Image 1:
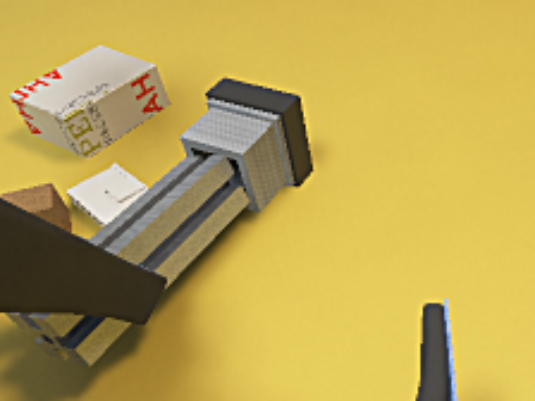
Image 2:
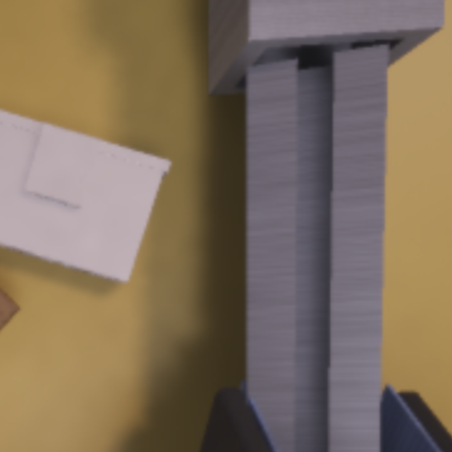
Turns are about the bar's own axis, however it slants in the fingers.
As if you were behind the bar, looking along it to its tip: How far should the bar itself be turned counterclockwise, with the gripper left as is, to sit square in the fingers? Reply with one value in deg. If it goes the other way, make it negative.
-22

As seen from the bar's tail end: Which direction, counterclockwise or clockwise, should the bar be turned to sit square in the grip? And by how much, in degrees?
22 degrees clockwise
